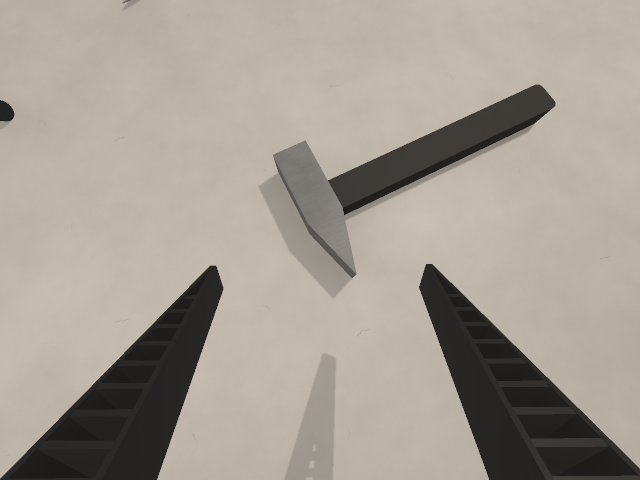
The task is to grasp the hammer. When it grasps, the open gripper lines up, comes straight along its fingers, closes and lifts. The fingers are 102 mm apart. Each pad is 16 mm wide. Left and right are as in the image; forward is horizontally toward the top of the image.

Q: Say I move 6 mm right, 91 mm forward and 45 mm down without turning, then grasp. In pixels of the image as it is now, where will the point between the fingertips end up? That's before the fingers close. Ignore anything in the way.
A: (328, 161)

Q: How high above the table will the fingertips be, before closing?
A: 42 mm

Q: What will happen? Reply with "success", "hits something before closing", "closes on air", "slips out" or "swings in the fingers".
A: closes on air

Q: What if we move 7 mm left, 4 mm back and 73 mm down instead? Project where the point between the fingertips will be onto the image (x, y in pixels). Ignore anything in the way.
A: (312, 292)

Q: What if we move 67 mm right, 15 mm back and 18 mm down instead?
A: (441, 307)

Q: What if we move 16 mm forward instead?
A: (321, 245)

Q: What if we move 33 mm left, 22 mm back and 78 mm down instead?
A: (279, 316)
